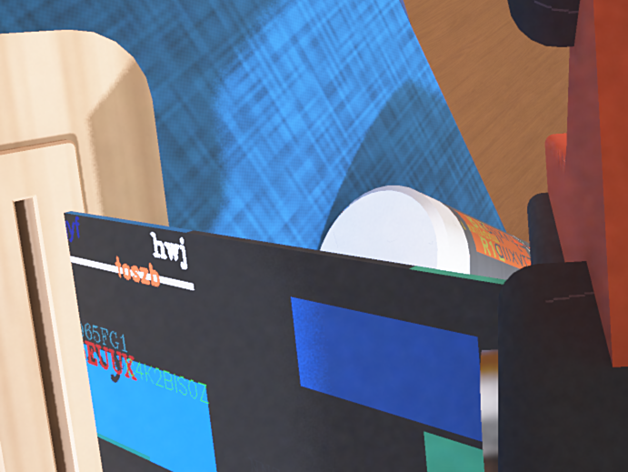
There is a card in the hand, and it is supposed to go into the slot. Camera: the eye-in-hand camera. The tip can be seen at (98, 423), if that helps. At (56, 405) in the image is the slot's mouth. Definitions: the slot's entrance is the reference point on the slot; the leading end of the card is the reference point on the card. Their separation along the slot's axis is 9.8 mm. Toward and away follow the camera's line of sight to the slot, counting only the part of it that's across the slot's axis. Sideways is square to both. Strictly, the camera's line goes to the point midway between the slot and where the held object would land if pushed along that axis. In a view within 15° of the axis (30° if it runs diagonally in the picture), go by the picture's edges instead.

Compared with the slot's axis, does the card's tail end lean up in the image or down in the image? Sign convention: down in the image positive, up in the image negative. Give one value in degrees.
0
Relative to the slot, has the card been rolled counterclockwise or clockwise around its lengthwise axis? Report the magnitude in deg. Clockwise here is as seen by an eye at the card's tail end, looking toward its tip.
0 degrees
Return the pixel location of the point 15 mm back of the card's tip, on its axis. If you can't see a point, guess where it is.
(169, 455)
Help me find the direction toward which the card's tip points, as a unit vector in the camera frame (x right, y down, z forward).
[-0.81, -0.02, 0.58]
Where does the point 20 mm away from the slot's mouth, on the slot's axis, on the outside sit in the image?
(143, 444)
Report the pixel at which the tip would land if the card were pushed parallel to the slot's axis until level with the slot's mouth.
(58, 405)
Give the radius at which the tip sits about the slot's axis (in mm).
0.2
